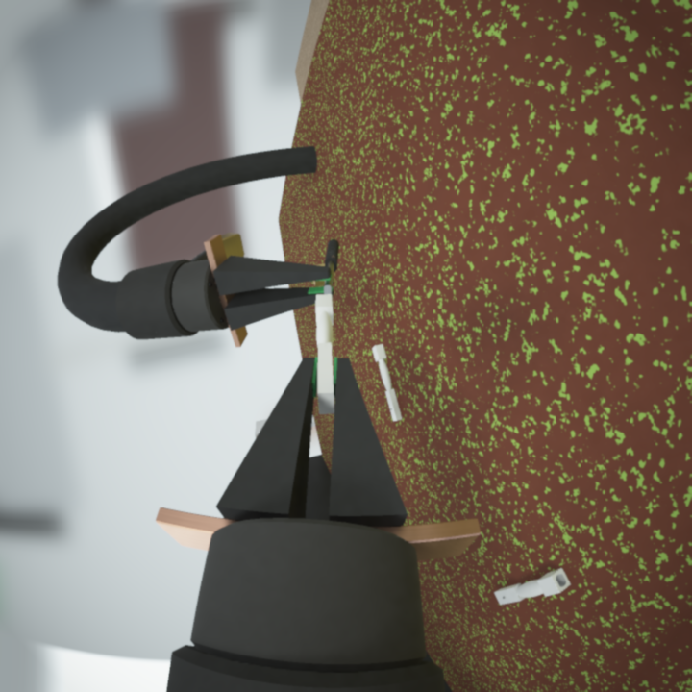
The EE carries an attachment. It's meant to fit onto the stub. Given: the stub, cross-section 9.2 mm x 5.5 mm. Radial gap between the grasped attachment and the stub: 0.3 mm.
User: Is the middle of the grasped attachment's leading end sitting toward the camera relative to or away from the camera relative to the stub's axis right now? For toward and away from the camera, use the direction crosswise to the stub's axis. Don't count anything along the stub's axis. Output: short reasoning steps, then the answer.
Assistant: Leading end at (324, 303), stub at (327, 290)
Gap along the axis ≈ 28.0 mm
Pushed straight on, it lands at (326, 286)
Its miss has a component of 3.8 px toward the camera
Scale that way ≈ 1.18 px/mm
Offset = 3.8 / 1.18 = 3.2 mm
Answer: Toward
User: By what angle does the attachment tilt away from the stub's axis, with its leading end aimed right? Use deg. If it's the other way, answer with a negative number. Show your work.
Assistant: Leading end at (324, 303)
50 mm back along its center line: (324, 345)
If it were straight, that would be at (318, 345)
The difference has a component of 6.1 px right
At about 1.81 px/mm, that's 6.1 / 1.81 = 3.4 mm
Its tail end leans asin(3.4 / 50) = 4° that way, so its leading end points left
Answer: -4
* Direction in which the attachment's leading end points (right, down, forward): [-0.06, -0.58, 0.82]
